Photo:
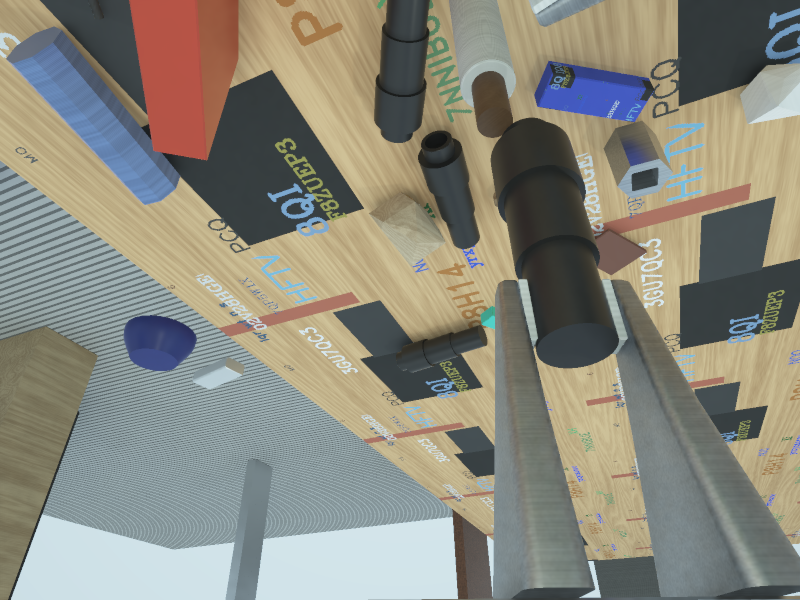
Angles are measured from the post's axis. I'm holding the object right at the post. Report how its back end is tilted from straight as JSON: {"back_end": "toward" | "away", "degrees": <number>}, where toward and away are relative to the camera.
{"back_end": "toward", "degrees": 3.4}

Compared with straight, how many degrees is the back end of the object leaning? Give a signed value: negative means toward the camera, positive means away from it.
-3.4°

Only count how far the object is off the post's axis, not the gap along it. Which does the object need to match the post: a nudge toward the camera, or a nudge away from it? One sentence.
It needs a nudge toward the camera.

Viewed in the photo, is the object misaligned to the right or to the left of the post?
Right

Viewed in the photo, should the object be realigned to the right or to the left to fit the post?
Left
